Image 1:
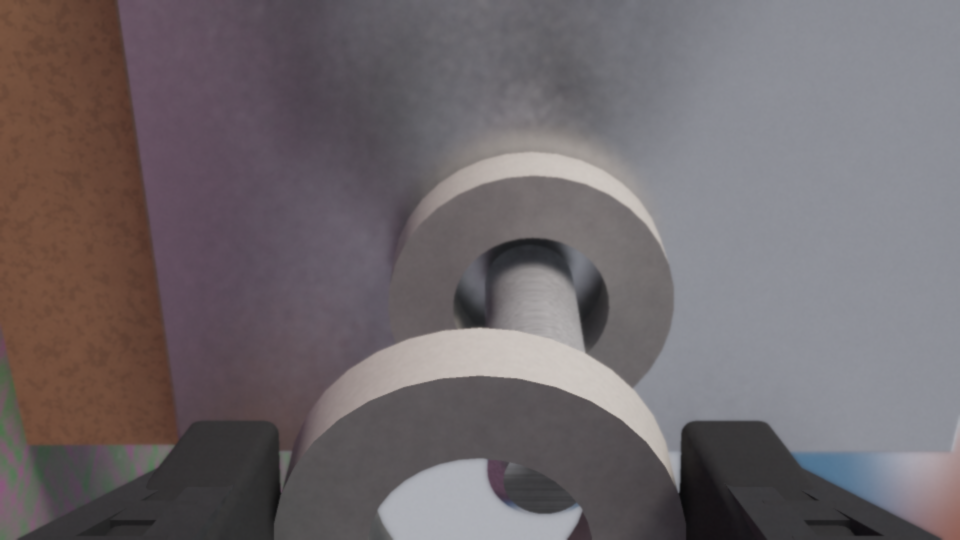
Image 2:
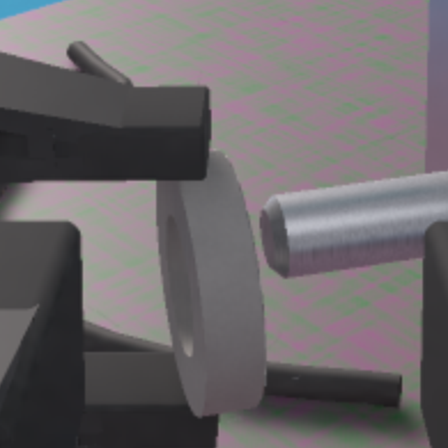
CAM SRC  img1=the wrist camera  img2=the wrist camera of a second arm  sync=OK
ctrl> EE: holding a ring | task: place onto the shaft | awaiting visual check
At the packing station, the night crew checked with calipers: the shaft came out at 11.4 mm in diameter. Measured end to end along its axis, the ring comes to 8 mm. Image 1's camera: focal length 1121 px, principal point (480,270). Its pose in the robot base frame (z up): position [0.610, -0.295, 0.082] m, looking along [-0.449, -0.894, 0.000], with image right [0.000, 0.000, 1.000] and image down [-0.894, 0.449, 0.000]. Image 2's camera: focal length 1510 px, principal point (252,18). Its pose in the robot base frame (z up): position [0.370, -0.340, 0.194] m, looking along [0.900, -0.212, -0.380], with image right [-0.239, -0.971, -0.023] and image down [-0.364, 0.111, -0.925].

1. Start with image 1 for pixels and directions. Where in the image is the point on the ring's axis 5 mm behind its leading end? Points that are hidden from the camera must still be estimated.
(479,529)
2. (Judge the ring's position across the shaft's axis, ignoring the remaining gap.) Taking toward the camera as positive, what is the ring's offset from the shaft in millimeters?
2 mm
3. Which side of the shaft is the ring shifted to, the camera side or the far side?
The camera side, 2 mm.
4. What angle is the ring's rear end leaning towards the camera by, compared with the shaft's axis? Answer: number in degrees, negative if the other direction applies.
+0.3
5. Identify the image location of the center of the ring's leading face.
(480,494)
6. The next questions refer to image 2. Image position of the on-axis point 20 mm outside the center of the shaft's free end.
(121,260)
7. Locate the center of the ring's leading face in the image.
(236,276)
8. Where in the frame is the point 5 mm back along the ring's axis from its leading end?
(200,282)
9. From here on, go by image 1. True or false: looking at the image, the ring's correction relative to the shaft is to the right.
True
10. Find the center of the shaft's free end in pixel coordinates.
(545,480)
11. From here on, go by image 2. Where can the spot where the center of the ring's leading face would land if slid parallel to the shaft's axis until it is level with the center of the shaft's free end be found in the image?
(265,272)
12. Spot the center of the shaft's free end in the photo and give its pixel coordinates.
(267,238)
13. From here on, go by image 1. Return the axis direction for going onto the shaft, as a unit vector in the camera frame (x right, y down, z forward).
[0.00, -0.45, 0.89]
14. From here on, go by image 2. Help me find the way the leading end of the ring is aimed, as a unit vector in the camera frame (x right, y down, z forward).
[0.97, -0.11, 0.21]
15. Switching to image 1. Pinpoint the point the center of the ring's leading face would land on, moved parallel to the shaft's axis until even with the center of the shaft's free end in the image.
(480,466)
